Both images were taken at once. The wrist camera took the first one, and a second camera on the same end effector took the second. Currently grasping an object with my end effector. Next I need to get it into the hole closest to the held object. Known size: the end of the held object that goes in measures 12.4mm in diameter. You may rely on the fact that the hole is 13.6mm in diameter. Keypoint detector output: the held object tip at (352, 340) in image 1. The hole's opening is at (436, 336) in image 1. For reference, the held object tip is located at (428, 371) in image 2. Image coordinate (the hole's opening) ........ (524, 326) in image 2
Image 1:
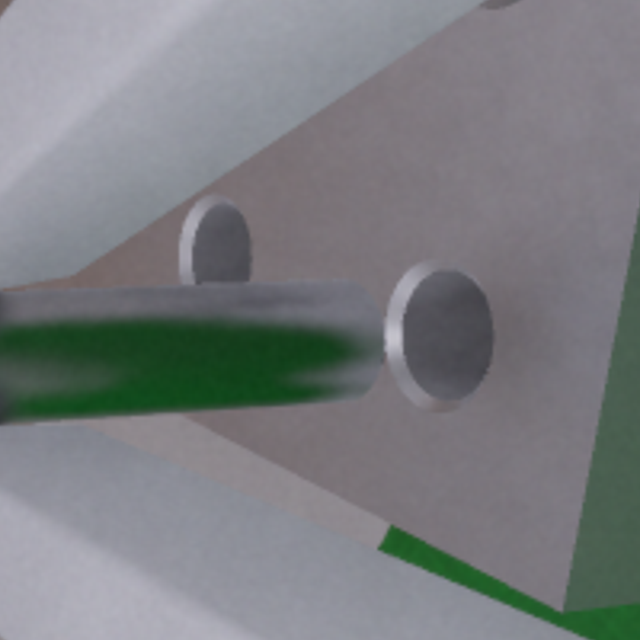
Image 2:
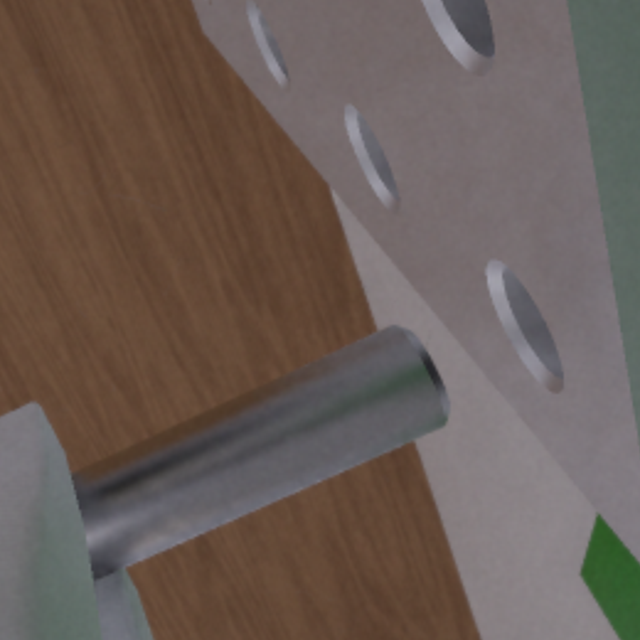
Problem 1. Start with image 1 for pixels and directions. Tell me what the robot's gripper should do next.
It's lined up and straight, so guide it straight in.
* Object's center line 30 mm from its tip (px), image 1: (90, 353)
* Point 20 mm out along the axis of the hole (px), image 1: (274, 344)
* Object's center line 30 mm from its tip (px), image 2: (173, 485)
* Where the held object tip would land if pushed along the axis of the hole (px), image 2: (525, 327)
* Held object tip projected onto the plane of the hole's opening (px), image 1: (439, 335)
